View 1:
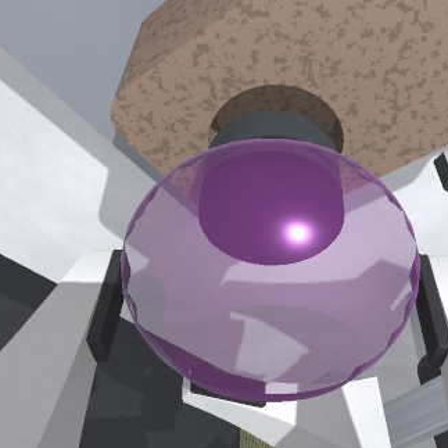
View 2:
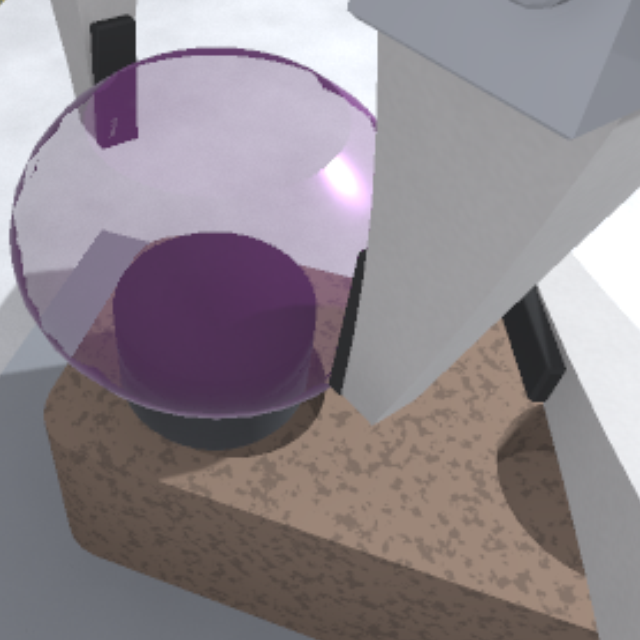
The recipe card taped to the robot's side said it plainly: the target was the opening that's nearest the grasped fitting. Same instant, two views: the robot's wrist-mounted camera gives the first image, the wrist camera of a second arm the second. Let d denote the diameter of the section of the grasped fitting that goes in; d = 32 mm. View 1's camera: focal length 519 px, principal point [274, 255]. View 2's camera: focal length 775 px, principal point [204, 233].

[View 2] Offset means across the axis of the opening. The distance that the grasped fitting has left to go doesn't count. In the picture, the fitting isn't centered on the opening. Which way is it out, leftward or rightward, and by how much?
Leftward, 3.5 mm
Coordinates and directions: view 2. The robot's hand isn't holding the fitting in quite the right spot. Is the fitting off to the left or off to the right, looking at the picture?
It's off to the left.
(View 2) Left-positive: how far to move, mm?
-3.5 mm
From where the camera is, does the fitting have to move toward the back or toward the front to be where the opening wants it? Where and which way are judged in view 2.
back
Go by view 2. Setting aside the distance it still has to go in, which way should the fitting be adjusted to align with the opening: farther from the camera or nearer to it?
Farther
